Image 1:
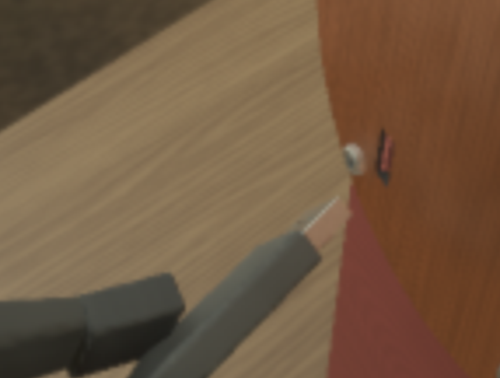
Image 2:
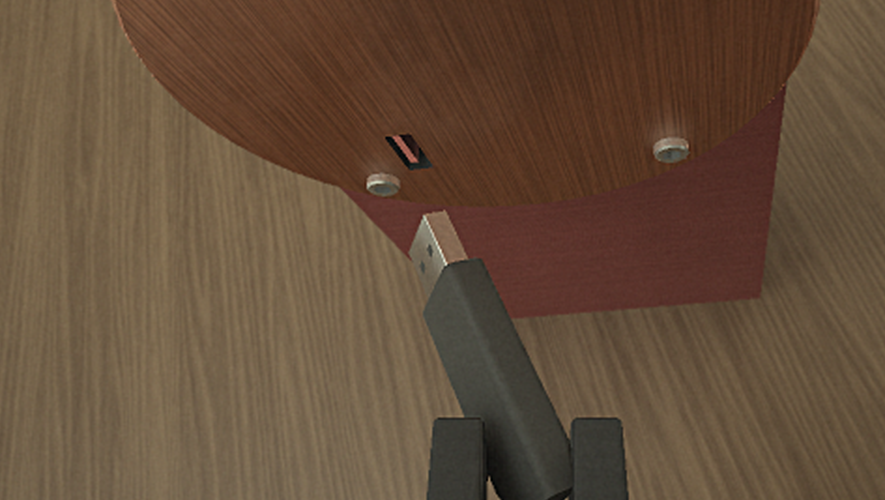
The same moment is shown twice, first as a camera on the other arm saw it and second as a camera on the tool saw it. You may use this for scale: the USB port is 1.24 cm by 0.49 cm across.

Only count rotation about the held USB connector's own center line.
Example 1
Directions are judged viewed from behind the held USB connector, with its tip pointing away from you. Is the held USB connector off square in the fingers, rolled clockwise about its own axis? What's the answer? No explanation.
Yes
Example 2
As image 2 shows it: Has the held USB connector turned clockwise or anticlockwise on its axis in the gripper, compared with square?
Clockwise
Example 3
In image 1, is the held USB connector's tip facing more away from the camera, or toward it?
Away
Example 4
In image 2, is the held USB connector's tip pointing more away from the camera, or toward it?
Away
